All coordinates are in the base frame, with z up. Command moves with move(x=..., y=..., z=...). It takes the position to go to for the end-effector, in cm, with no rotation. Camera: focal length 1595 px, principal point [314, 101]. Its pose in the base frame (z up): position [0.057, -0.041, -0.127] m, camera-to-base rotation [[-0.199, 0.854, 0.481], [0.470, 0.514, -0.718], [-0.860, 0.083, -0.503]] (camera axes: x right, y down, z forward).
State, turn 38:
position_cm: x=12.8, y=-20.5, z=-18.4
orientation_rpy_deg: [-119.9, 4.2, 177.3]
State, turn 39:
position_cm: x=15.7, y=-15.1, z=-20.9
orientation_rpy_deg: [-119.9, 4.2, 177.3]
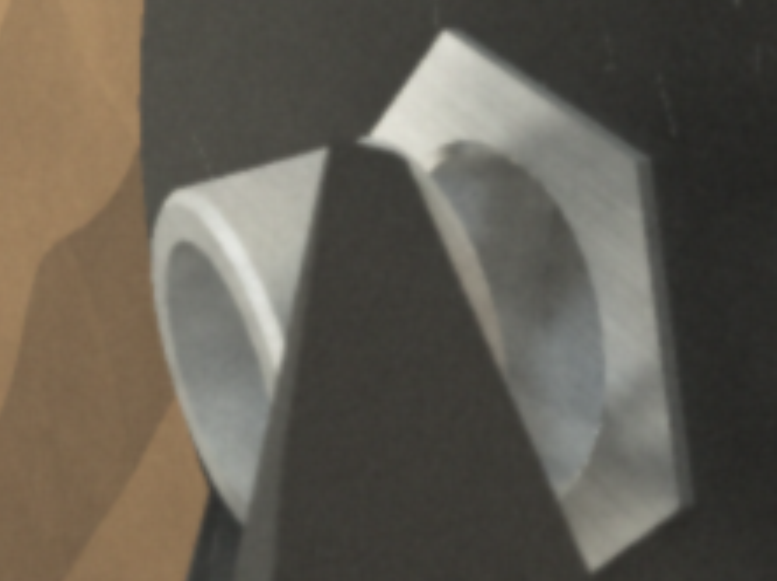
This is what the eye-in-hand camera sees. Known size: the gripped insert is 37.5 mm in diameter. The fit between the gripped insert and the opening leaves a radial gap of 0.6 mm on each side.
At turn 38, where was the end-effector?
x=12.8, y=-20.5, z=-18.4
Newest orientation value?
[-119.9, 4.2, 177.3]
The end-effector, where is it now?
x=15.7, y=-15.1, z=-20.9
